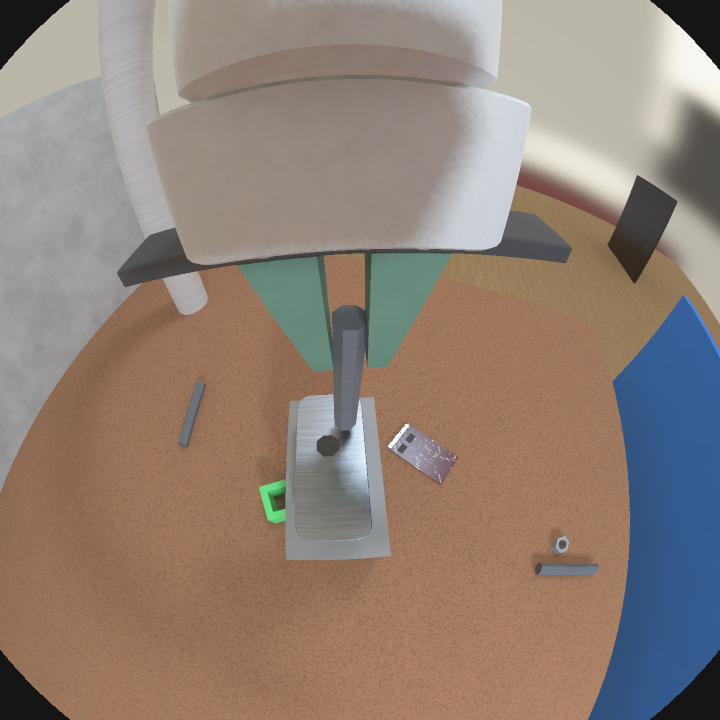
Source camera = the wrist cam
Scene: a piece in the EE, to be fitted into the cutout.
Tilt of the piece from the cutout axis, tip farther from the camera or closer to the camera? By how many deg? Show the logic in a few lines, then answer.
If it were straight, the piece would be seen about 26° from end-on
It's seen about 25° from end-on
Its back end leans 26 - 25 = 1° closer to the camera, so its tip points farther from the camera
So: Farther, 1 degree
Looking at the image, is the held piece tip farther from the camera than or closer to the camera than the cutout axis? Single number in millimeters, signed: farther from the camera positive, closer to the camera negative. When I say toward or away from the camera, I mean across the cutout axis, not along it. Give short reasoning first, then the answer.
Tip at (345, 420), cutout at (327, 445)
Gap along the axis ≈ 9.0 mm
Pushed straight in, it lands at (345, 427)
Its miss has a component of 15.6 px farther from the camera
Scale that way ≈ 1.59 px/mm
Offset = 15.6 / 1.59 = 9.8 mm
So: 9.8
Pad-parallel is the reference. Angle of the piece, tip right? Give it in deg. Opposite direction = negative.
-4
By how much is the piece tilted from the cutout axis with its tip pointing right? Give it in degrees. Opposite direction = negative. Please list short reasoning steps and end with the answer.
Tip at (345, 420)
50 mm back along its center line: (347, 368)
If it were straight, that would be at (341, 366)
The difference has a component of 5.8 px right
At about 2.44 px/mm, that's 5.8 / 2.44 = 2.4 mm
Its back end leans asin(2.4 / 50) = 3° that way, so its tip points left
So: -3
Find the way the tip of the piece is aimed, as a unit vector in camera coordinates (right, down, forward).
[-0.06, 0.61, 0.79]
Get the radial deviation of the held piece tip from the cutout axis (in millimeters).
15.1 mm
